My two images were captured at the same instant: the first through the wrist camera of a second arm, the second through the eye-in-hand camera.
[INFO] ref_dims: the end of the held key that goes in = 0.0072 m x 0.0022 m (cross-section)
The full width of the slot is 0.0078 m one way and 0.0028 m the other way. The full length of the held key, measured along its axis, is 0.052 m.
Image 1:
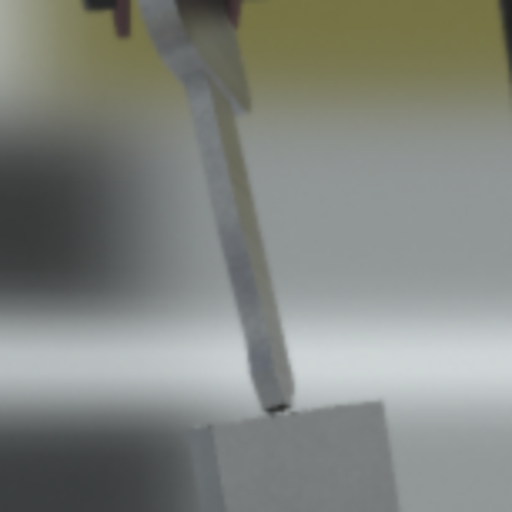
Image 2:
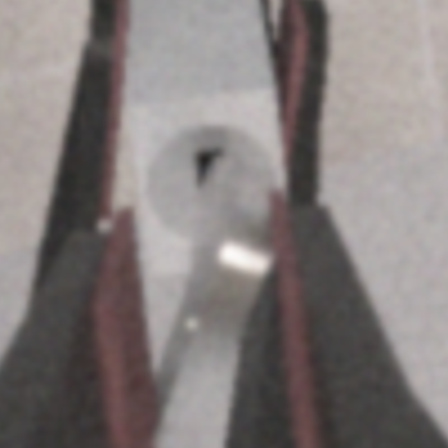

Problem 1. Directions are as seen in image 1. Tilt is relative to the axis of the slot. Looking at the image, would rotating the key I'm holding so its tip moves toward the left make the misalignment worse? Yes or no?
No

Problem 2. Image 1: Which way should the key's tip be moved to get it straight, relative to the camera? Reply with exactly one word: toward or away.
away

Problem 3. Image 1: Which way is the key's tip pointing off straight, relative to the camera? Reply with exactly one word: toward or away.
toward
